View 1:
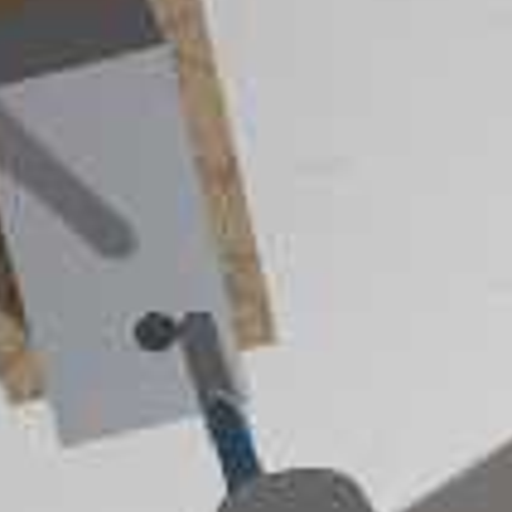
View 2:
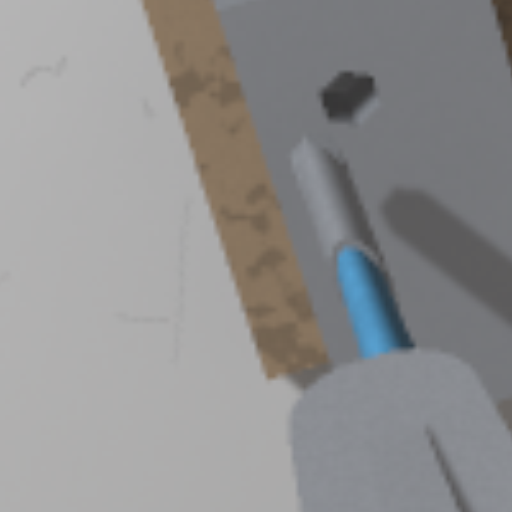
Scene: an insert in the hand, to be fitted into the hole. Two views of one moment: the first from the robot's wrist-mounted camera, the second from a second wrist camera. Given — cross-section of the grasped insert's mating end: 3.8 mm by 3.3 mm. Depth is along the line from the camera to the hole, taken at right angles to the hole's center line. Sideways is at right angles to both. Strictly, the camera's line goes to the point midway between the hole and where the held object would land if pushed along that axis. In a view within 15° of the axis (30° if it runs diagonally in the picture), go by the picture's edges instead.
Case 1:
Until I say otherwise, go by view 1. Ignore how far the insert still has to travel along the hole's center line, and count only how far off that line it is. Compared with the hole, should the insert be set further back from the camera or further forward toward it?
Further back

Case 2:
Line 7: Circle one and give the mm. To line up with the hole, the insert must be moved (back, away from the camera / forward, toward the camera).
Back, away from the camera, 1.4 mm

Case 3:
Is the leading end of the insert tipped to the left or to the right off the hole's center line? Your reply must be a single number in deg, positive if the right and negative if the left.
0

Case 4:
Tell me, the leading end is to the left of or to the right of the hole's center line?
Right

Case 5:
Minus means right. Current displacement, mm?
-3.5 mm
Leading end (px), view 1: [196, 327]
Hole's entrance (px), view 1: [156, 332]
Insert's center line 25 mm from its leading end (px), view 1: [242, 469]
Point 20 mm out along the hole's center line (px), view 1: [186, 439]
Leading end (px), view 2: [316, 156]
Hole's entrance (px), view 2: [350, 98]
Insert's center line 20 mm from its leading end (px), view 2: [368, 297]
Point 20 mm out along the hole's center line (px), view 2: [404, 229]
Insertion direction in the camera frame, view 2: [0.00, -0.31, 0.95]
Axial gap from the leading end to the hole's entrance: 4.0 mm
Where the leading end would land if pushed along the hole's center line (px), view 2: [307, 132]
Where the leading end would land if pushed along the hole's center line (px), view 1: [190, 308]

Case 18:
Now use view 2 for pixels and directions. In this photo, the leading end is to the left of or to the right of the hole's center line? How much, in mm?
Left, 3.6 mm
